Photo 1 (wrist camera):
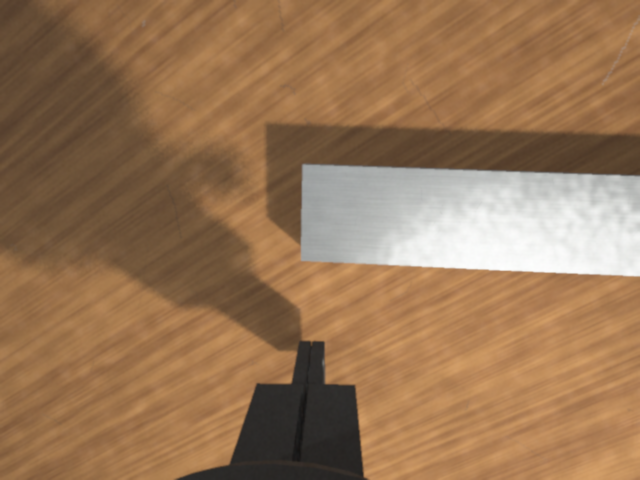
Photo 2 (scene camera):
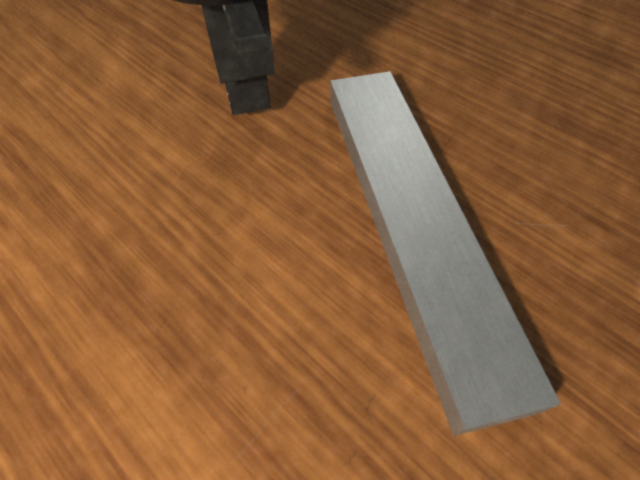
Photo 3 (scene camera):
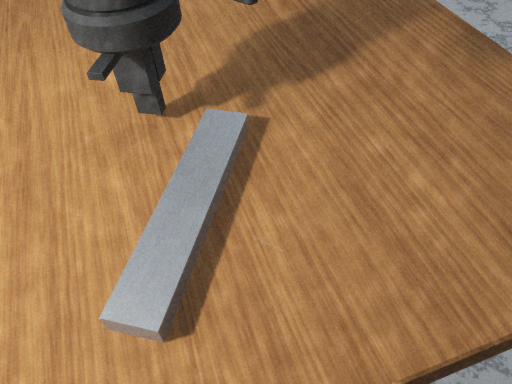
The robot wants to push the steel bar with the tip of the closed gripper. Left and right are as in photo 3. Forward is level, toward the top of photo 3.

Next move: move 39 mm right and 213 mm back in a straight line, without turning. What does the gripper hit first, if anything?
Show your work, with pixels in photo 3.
Path of the gripper's tip: (152, 110) to (162, 358)
Height above the table: 11 mm to 11 mm
After 90 mm, a finger hits the steel bar at (165, 188).
Answer: The steel bar
